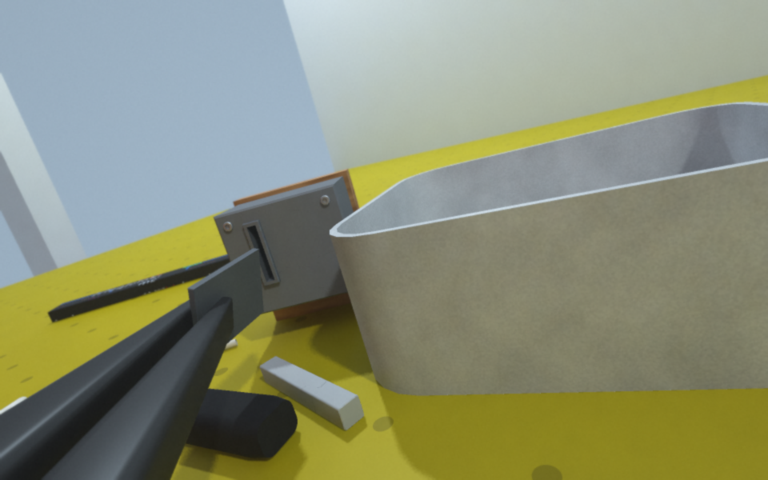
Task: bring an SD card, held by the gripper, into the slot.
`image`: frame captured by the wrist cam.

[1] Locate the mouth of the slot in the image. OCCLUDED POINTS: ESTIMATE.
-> (261,254)
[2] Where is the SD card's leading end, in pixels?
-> (259,280)
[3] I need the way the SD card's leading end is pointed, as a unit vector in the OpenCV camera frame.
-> [0.29, -0.32, 0.90]
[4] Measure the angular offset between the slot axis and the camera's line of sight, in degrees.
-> 24
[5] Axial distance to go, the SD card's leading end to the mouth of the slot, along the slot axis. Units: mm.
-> 37.8 mm
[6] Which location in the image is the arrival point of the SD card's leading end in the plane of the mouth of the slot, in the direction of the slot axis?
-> (286,250)
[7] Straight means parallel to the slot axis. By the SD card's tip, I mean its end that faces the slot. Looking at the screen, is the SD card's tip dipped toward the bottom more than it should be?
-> No
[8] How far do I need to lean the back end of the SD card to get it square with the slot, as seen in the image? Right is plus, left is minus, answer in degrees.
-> 15°
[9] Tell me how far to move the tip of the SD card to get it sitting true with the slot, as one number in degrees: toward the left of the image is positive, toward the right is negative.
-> 15°
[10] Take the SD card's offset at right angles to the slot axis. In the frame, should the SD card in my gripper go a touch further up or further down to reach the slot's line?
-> down
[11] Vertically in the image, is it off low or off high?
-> High
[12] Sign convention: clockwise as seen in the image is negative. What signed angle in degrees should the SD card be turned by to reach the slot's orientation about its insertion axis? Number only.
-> 18
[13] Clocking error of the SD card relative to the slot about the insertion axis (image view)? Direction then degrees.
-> CW 18 deg
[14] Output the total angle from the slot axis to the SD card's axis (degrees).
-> 16
